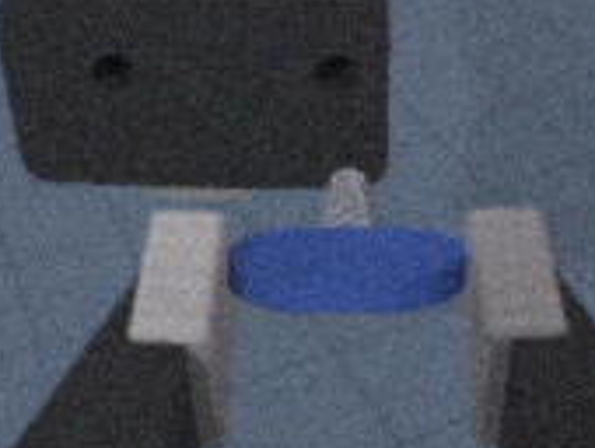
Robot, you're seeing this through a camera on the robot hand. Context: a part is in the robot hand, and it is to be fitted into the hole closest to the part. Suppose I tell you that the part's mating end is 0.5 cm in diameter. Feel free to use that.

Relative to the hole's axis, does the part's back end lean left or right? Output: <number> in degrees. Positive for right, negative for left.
-1

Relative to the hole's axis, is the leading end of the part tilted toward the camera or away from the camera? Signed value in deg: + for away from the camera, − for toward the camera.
24

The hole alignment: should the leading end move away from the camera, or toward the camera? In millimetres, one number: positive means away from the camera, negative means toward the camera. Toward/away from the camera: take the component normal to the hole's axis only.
-3
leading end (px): (349, 189)
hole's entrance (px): (336, 74)
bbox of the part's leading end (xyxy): [327, 168, 370, 210]
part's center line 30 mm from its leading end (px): (346, 288)
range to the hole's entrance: 13.4 cm
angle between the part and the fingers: 24 deg
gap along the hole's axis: 18 mm
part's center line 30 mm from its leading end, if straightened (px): (352, 403)
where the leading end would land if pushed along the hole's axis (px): (347, 93)
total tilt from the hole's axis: 24 deg
